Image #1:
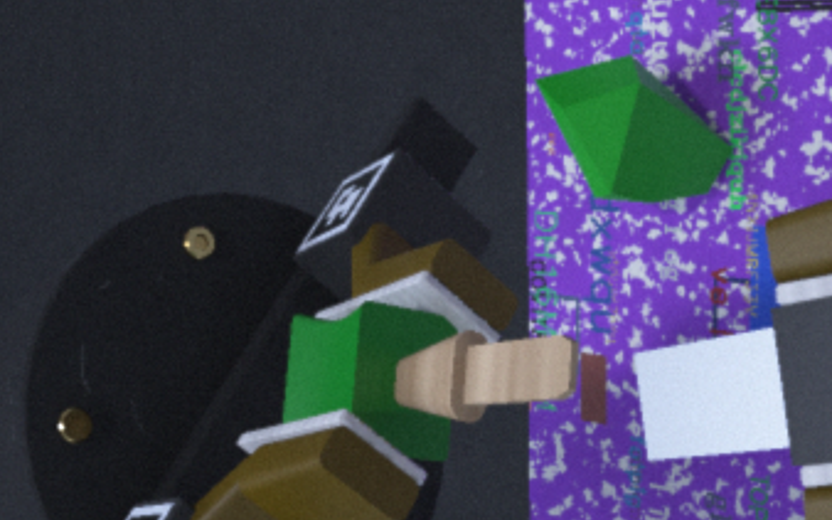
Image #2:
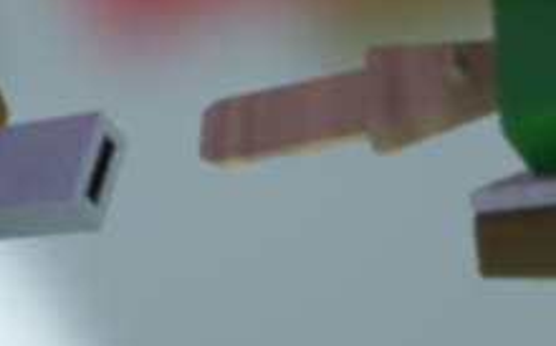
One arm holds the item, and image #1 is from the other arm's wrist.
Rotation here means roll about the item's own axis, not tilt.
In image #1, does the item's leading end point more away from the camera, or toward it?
toward
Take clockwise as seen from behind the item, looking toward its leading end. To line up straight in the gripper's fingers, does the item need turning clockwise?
no
